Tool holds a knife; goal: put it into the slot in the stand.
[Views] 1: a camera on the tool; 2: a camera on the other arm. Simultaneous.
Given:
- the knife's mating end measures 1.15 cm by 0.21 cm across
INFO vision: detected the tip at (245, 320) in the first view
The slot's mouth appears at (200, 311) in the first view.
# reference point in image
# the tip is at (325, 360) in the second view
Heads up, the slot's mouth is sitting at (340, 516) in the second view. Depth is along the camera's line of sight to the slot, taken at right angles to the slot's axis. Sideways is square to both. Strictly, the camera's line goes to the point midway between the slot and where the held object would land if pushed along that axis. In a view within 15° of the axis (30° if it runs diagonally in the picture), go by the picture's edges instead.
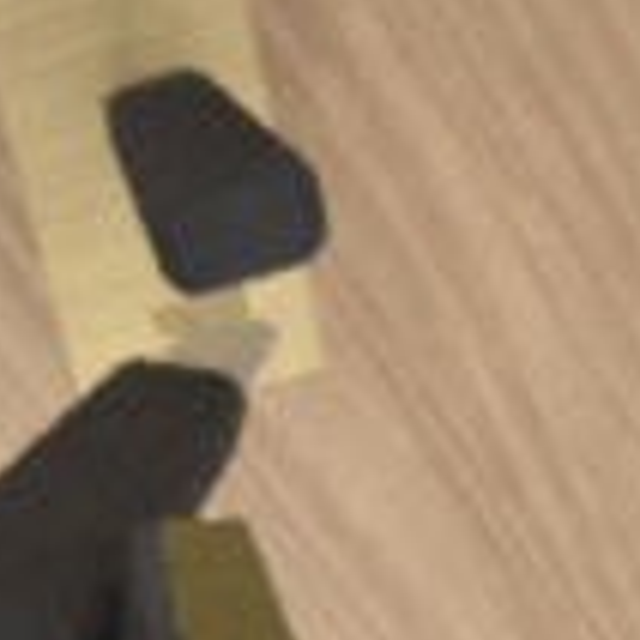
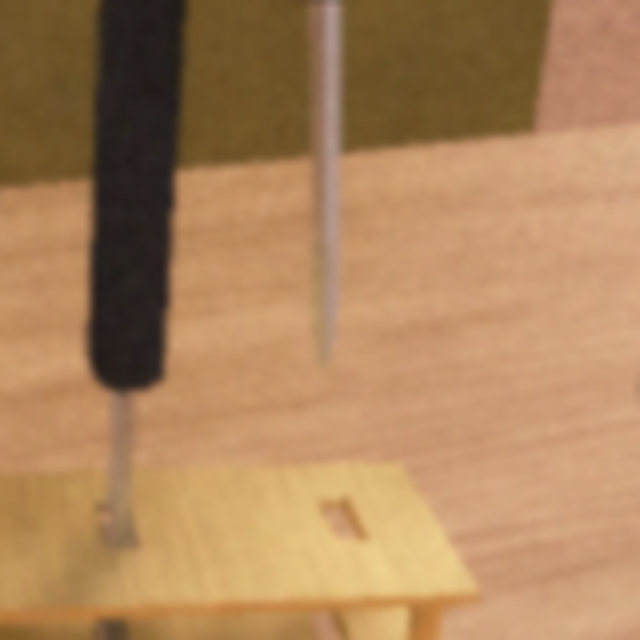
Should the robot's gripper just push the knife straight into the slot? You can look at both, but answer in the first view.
No. Swing the knife's back end 11° right and 12° away from the camera, pivoting on its tip. Roll it 22° counterclockwise, as seen from its back end. Shift the knife 6 mm left and 2 mm away from the camera. Then push it straight in.
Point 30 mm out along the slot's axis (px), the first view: (222, 360)
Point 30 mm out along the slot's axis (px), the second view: (359, 345)
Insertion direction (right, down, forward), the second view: [-0.05, 0.93, 0.36]
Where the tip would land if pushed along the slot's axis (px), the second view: (311, 501)
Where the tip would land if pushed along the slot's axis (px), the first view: (225, 282)
